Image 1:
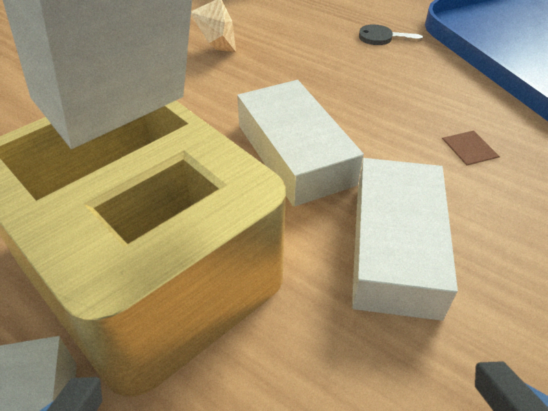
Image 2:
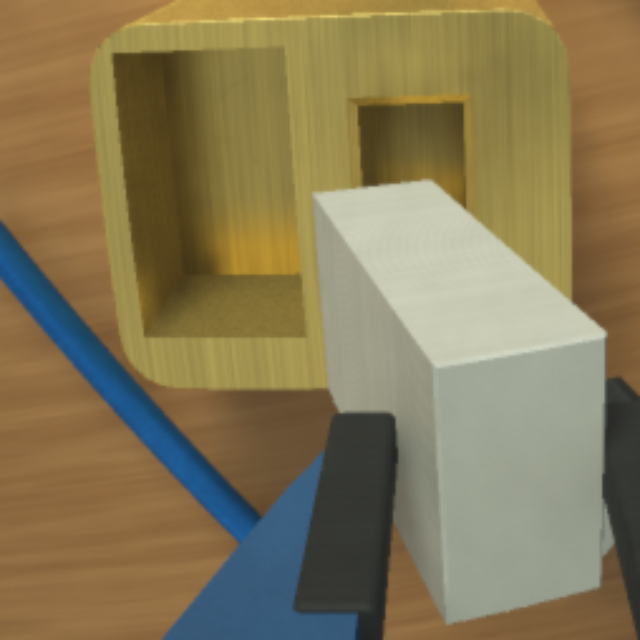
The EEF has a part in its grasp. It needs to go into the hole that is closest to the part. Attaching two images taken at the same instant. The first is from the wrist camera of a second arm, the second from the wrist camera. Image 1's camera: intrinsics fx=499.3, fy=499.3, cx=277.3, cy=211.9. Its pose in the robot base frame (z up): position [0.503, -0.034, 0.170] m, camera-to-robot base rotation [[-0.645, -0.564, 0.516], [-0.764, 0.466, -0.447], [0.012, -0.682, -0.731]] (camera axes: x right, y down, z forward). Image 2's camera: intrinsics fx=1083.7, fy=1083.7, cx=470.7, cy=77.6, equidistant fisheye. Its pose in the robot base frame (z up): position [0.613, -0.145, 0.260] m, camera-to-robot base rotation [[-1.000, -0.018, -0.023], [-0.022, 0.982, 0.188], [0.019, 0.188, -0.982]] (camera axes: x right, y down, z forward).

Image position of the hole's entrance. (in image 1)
(156, 194)
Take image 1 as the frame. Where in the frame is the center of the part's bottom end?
(110, 98)
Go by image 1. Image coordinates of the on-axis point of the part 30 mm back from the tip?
(102, 9)
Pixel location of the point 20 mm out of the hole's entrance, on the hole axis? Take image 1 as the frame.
(145, 147)
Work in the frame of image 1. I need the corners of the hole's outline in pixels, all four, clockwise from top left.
(91, 203), (182, 155), (218, 184), (126, 240)
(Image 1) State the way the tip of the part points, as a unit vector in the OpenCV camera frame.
[-0.22, 0.49, 0.84]
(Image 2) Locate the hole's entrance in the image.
(413, 194)
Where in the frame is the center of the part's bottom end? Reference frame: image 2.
(377, 285)
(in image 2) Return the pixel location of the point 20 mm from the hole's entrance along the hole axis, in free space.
(410, 226)
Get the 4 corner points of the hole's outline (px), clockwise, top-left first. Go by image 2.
(356, 107), (463, 104), (469, 276), (366, 279)
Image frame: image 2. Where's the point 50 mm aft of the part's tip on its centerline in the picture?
(472, 416)
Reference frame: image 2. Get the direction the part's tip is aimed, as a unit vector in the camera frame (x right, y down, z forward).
[-0.32, -0.16, 0.93]
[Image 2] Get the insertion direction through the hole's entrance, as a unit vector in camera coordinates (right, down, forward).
[-0.02, -0.19, 0.98]
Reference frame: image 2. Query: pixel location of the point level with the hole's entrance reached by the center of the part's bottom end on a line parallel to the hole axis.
(389, 217)
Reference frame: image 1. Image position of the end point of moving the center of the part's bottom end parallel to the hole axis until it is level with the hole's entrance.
(136, 192)
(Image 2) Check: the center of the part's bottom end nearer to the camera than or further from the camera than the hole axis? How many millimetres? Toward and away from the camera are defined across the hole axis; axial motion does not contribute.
Further, 5.6 mm
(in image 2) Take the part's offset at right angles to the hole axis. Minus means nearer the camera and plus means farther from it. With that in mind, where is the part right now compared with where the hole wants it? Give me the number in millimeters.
+5.6 mm
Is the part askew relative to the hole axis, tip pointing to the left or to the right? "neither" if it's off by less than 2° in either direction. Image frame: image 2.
Left
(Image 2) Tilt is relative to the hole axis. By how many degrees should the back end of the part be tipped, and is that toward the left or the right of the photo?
17.2°, toward the left.
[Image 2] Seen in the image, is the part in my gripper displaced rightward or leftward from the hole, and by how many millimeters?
Leftward, 4.2 mm
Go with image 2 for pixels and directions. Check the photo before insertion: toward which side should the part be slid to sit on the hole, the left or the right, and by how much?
The right, 4.2 mm
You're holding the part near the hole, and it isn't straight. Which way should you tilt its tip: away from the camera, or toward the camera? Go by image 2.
toward
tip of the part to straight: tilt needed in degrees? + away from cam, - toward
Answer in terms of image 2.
-3.6°
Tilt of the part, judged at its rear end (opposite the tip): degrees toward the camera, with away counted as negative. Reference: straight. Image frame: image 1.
16.0°
